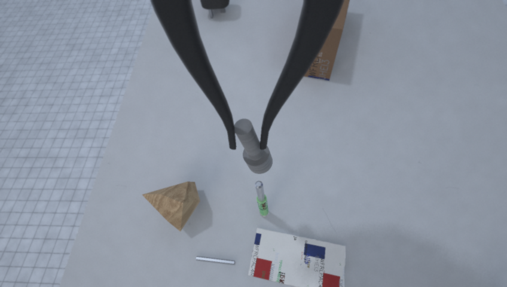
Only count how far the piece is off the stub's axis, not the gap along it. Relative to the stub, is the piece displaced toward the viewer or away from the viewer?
Away from the viewer

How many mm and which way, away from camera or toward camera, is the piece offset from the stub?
4.0 mm away from the camera.

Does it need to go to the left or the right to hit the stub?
left

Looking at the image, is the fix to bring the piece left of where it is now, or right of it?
The fix is to bring it left.

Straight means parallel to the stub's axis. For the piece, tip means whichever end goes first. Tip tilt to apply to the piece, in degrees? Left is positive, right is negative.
+7.7°

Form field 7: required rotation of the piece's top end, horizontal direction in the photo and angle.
Right, 7.7°
